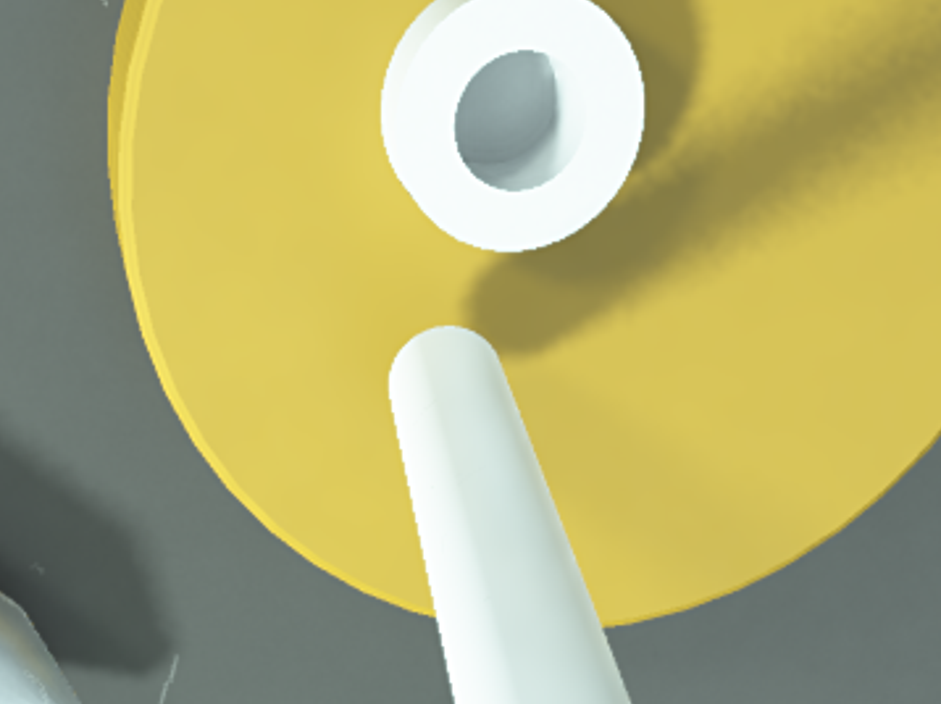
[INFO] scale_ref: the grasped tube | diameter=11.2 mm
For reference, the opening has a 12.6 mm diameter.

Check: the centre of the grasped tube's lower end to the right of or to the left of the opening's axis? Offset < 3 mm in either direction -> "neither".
Left
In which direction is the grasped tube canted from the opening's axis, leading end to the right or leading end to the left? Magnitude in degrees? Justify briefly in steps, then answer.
Leading end at (445, 383)
50 mm back along its center line: (501, 571)
If it were straight, that would be at (566, 580)
The difference has a component of 64.9 px to the left
At about 12.6 px/mm, that's 64.9 / 12.6 = 5.2 mm
Its back end leans asin(5.2 / 50) = 6° that way, so its leading end points to the right
Final answer: Right, 6°
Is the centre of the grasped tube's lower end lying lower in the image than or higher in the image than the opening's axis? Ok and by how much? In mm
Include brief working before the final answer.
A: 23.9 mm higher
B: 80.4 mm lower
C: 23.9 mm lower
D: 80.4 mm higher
Leading end at (445, 383), opening at (520, 122)
Gap along the axis ≈ 1.9 mm
Pushed straight in, it lands at (442, 377)
Its miss has a component of 253.4 px toward the bottom of the picture
Scale that way ≈ 10.59 px/mm
Offset = 253.4 / 10.59 = 23.9 mm
Final answer: C
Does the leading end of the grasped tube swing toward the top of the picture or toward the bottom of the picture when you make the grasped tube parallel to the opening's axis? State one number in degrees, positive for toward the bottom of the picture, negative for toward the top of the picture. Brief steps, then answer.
Leading end at (445, 383)
50 mm back along its center line: (501, 571)
If it were straight, that would be at (566, 580)
The difference has a component of 10.4 px toward the top of the picture
At about 12.04 px/mm, that's 10.4 / 12.04 = 0.9 mm
Its back end leans asin(0.9 / 50) = 1° that way, so its leading end points toward the bottom of the picture
Final answer: -1
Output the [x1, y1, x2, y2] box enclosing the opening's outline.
[453, 50, 585, 191]
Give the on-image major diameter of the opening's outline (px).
144 px
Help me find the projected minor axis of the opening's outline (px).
128 px
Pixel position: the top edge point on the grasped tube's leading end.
(448, 326)
